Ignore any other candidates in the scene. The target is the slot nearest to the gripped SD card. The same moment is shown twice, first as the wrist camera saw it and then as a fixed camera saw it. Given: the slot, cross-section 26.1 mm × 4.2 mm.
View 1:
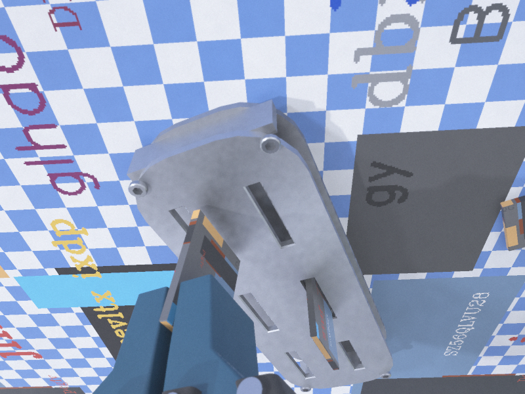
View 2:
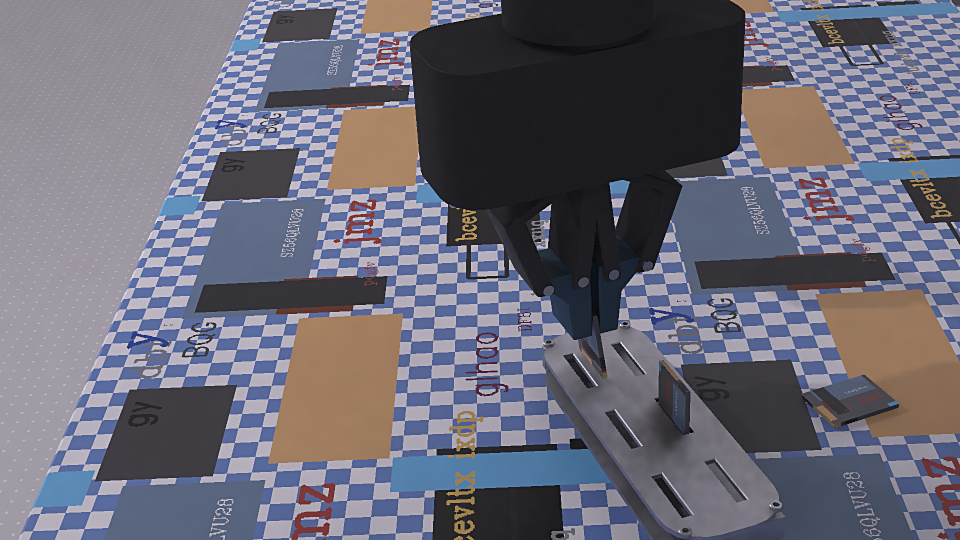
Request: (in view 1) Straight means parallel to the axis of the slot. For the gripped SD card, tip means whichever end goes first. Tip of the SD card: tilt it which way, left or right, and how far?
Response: 6° to the left

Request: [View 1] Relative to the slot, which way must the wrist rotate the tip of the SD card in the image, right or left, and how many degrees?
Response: Left, 6 degrees

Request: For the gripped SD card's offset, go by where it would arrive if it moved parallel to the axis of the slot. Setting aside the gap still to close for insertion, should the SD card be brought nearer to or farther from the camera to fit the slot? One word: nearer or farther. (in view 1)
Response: farther

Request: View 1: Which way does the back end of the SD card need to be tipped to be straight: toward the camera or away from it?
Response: The back end needs to be tipped toward the camera.

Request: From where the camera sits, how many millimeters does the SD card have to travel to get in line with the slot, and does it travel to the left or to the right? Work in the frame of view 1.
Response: 5 mm, to the left
